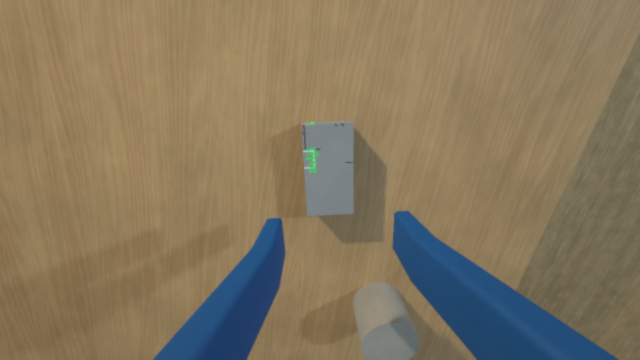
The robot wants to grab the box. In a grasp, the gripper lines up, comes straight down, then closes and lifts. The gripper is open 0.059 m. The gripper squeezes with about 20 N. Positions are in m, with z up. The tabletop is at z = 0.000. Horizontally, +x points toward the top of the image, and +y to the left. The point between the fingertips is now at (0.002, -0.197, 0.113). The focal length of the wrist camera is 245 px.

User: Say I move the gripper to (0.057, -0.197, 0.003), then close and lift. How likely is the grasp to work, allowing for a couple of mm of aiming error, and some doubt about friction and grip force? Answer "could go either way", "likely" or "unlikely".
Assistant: likely
